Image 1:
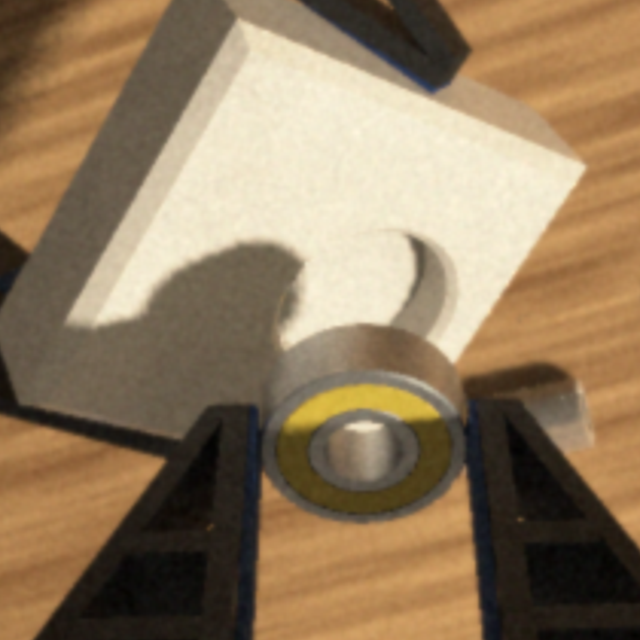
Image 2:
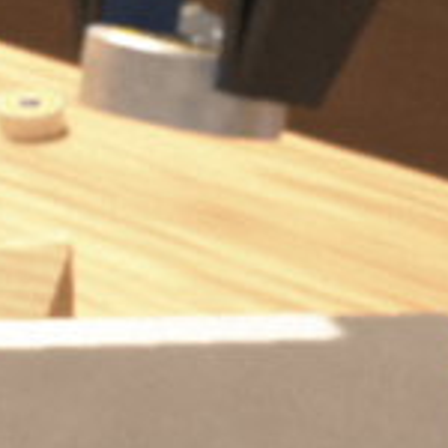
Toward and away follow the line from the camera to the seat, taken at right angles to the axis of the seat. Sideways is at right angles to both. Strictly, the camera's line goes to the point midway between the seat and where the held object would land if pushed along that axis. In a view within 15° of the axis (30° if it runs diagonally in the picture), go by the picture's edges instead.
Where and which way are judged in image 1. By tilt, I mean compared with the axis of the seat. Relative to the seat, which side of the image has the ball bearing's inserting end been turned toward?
Right
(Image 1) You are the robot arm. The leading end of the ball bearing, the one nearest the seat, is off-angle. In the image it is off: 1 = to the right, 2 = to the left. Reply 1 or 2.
1
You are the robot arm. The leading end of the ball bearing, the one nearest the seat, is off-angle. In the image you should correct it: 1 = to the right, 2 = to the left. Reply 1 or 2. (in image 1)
2
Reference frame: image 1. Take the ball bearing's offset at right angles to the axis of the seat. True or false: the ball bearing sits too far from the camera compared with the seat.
False
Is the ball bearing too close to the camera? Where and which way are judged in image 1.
Yes.
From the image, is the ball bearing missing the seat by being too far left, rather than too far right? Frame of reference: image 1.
Yes
